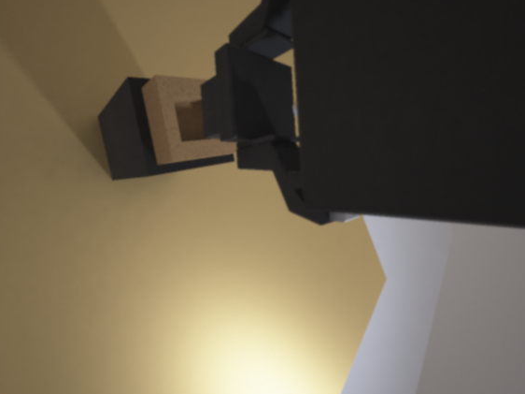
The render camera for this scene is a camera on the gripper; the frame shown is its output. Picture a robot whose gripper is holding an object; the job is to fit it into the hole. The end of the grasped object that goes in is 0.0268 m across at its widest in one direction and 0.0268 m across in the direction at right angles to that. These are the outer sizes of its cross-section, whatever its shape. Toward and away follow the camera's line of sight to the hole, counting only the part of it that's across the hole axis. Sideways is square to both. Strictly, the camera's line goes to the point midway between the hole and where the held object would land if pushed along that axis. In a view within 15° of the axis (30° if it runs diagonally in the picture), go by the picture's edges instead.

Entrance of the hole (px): [198, 118]
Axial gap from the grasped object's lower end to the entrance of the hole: 0.029 m

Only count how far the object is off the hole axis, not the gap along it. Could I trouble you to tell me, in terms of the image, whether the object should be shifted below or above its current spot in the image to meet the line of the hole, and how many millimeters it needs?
Above, 4 mm
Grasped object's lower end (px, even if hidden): [223, 115]
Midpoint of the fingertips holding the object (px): [247, 104]

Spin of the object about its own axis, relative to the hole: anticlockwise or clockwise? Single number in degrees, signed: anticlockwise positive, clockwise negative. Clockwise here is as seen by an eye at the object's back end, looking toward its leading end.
-7

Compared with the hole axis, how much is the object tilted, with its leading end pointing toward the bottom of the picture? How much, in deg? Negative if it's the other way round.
0
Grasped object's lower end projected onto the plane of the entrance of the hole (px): [199, 124]
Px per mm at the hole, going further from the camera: 1.4

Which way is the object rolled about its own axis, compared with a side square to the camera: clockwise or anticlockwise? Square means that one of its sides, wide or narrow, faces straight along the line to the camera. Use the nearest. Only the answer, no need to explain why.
Clockwise
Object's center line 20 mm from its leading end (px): [245, 106]
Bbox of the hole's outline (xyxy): [172, 95, 220, 141]
